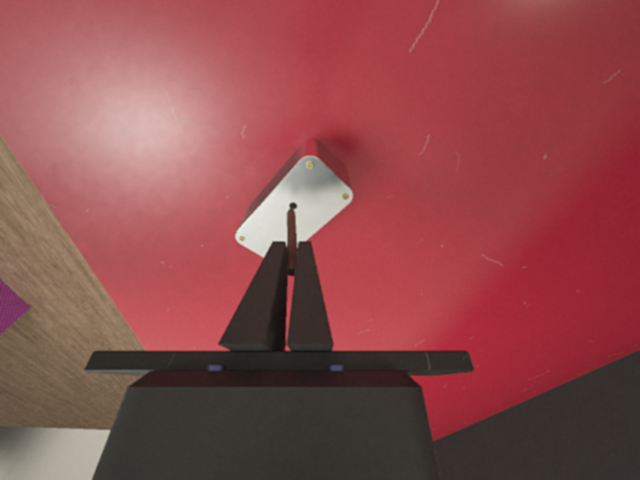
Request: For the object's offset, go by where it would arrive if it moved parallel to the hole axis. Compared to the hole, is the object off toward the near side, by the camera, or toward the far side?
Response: Toward the near side, 2.7 mm.

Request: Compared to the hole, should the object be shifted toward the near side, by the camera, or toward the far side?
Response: Toward the far side, 2.7 mm.

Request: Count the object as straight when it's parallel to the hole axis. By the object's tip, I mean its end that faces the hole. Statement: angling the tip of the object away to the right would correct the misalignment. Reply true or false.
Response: true
